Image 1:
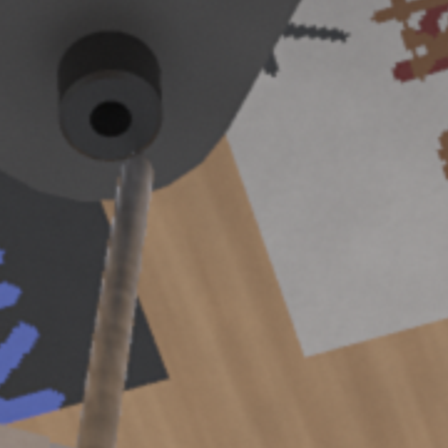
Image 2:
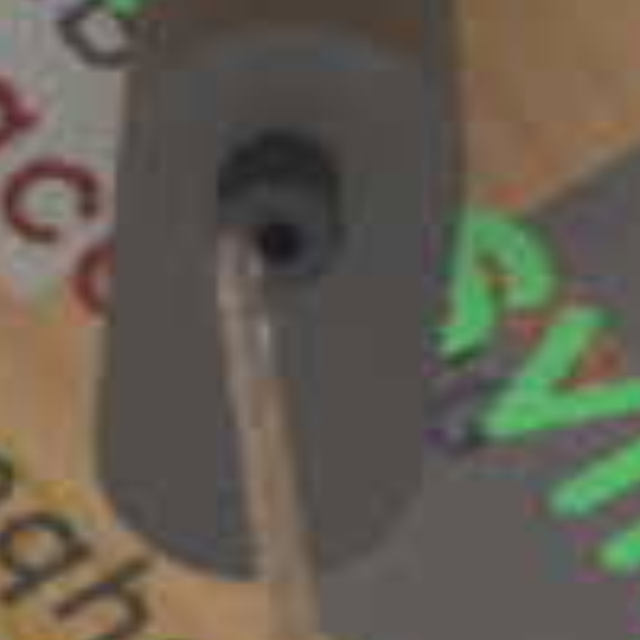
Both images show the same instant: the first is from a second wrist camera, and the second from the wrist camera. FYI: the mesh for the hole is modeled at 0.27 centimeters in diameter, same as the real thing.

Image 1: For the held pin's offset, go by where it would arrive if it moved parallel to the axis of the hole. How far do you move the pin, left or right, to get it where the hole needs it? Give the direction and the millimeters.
1.8 mm left
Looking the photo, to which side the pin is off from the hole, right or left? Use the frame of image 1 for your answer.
Right
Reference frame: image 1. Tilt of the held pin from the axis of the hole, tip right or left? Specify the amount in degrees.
6° right
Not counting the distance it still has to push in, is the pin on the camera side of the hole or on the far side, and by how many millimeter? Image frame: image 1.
On the far side, 2.2 mm.
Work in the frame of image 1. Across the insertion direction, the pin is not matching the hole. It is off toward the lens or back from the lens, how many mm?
Back from the lens, 2.2 mm.
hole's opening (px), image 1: (110, 119)
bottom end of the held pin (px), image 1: (140, 148)
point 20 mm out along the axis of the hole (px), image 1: (118, 287)
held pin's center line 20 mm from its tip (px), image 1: (115, 317)
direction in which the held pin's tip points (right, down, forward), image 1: [0.13, -0.50, 0.85]
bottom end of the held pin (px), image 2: (231, 222)
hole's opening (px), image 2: (278, 242)
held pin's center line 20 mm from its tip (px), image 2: (262, 433)
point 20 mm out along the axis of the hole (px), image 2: (272, 466)
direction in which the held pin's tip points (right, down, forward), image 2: [-0.06, -0.55, 0.84]
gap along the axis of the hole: 0.2 mm
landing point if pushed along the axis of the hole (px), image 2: (231, 220)
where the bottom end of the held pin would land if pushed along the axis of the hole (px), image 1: (140, 146)
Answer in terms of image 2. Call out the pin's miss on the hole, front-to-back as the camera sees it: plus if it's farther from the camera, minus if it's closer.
-1.3 mm
